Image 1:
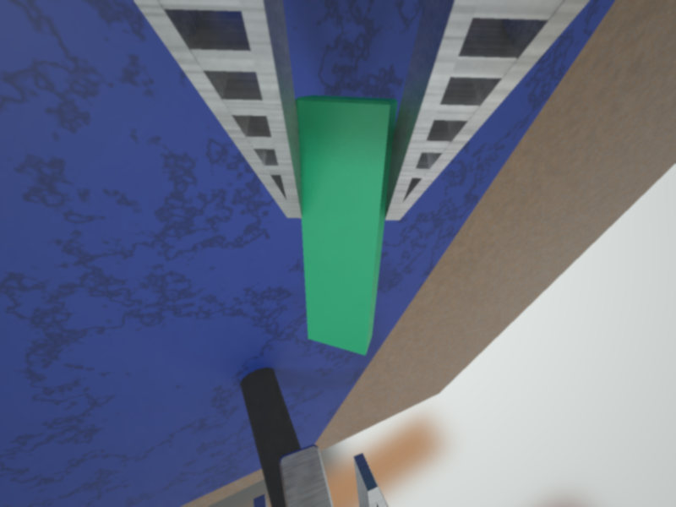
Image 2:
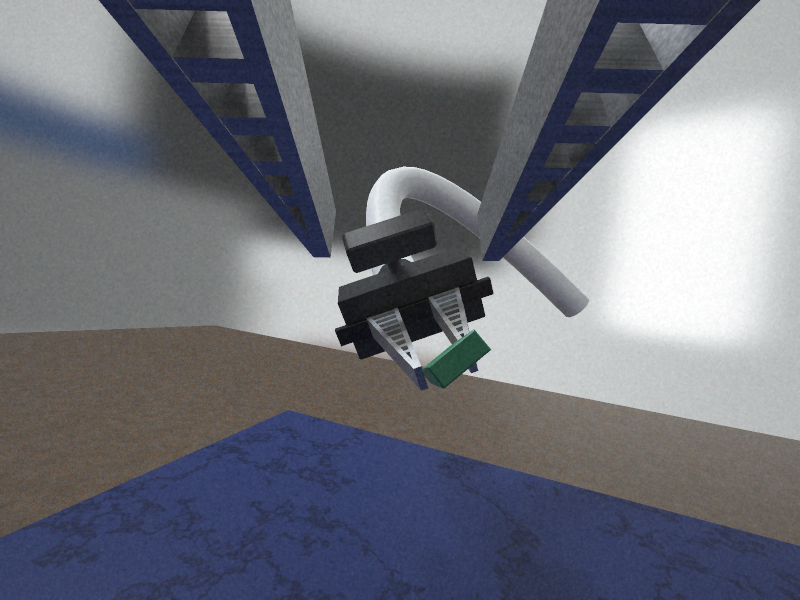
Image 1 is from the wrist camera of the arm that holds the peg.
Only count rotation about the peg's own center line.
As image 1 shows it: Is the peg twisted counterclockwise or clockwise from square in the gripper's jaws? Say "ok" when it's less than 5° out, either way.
clockwise
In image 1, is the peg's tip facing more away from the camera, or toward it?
away
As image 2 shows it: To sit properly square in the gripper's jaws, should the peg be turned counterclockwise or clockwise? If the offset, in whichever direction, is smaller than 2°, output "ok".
clockwise
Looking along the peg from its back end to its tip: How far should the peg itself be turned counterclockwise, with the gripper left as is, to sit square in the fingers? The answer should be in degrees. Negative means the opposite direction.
19.4
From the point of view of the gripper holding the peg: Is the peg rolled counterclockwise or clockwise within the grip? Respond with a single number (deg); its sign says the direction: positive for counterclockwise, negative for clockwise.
-19.4
